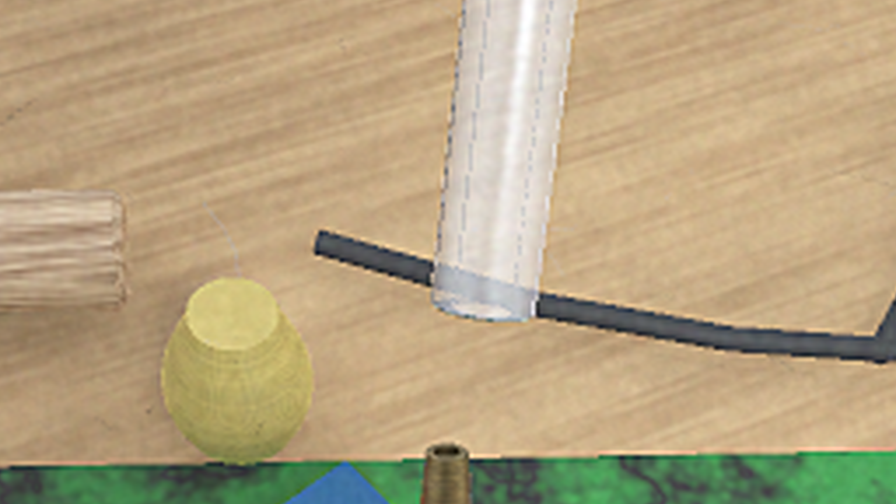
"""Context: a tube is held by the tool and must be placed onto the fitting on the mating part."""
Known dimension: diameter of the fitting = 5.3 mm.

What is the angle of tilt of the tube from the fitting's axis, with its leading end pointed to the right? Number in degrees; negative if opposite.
-6
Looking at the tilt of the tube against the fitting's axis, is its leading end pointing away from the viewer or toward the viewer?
toward
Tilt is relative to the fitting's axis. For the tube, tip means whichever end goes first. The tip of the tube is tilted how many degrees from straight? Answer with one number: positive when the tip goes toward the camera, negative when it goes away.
+8°
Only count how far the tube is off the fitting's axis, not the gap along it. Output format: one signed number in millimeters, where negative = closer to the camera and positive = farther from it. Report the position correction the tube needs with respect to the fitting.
-5.5
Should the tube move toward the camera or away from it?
toward
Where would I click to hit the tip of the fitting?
[446, 451]
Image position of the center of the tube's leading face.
[482, 310]
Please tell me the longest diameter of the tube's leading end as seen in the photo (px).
105
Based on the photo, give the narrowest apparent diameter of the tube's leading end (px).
21
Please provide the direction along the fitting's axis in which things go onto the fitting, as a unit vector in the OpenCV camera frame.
[-0.04, 0.88, 0.47]
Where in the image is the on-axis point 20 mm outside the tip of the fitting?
[449, 250]
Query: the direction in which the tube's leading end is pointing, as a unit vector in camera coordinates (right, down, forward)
[-0.13, 0.93, 0.34]
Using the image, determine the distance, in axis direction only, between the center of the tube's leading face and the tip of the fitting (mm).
12.4
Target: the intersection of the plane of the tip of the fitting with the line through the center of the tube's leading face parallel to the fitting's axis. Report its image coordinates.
[479, 429]
